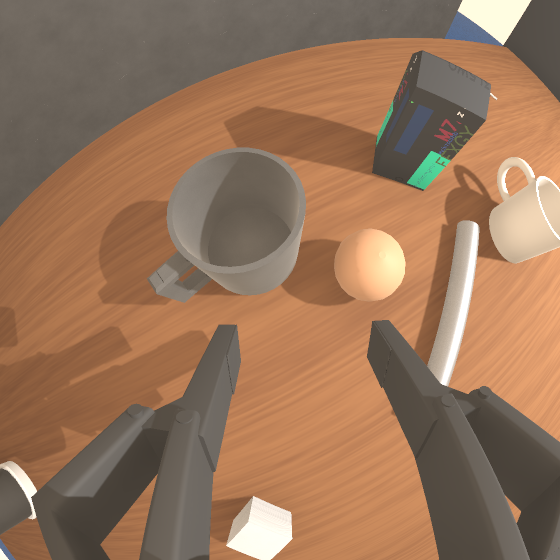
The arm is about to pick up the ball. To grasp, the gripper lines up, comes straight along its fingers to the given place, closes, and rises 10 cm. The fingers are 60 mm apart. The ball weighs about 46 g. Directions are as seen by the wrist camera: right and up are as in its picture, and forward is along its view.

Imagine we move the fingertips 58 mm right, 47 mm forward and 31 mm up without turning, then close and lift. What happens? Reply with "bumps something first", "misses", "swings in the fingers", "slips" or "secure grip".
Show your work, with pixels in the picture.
Open fingertips: [342, 276] and [425, 275]
Their height above the table: 46 mm
Way in: clear.
The fingers overlap it by 3 mm from their tips.
They meet a corner or a slope.
That's too steep for friction to hold.
Answer: slips

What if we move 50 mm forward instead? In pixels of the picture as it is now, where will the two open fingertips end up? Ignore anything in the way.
[251, 325] and [344, 322]

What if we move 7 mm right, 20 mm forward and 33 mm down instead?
[258, 393] and [365, 388]

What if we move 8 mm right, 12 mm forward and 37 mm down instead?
[260, 405] and [371, 399]

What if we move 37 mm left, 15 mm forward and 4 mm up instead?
[174, 325] and [288, 326]

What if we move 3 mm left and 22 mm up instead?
[231, 294] and [364, 291]

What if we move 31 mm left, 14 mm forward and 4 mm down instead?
[185, 342] and [300, 343]

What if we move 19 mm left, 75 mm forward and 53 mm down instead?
[231, 386] and [309, 386]

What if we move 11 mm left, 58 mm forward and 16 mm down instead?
[236, 345] and [324, 343]
